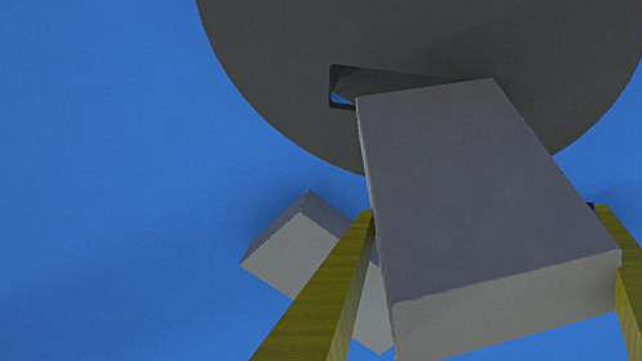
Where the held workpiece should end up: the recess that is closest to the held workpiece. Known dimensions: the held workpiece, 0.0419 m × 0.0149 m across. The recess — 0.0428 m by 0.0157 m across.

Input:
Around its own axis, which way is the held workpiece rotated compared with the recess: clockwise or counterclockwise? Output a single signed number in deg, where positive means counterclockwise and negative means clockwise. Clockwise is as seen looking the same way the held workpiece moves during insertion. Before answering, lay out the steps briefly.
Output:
Across its tip, its midline runs from [357, 119] to [494, 98]
Matched to the recess, that would run from [357, 109] to [493, 108]
So it's rolled about 9° counterclockwise
=> 9

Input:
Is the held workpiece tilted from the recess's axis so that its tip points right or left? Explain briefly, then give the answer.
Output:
Tip at [428, 108]
50 mm back along its center line: [470, 207]
If it were straight, that would be at [406, 226]
The difference has a component of 57.4 px right
At about 4.49 px/mm, that's 57.4 / 4.49 = 12.8 mm
Its back end leans asin(12.8 / 50) = 15° that way, so its tip points left
=> left

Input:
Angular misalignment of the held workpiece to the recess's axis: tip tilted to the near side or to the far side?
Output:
far side
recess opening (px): [398, 94]
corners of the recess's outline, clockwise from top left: [329, 63], [469, 80], [463, 123], [328, 107]
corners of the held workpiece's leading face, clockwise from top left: [354, 96], [493, 77], [494, 119], [359, 141]
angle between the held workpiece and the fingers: 16 degrees
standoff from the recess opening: 6.4 mm
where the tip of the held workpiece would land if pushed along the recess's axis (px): [429, 98]
